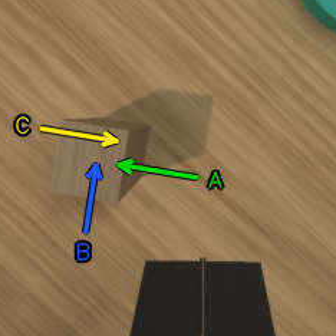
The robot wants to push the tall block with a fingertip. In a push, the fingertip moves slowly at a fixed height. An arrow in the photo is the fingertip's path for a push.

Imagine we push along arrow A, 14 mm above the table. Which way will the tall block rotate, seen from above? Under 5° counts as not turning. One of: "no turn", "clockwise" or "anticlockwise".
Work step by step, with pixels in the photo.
The push goes from (196, 177) to (119, 164).
In the photo, it goes mostly left.
The center of mass is at (108, 153). Projected to the push's height, it's at (118, 148).
The push's line passes below the center of mass.
Pushing left, below the center of mass, turns it clockwise.
Answer: clockwise
